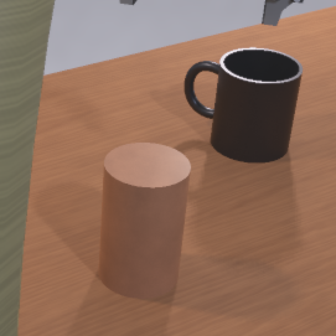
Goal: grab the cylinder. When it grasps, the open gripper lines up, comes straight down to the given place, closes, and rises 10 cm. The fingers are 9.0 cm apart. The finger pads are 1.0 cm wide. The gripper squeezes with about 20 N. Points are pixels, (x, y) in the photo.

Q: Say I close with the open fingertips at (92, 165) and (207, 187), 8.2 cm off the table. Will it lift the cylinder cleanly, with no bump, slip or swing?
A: Yes
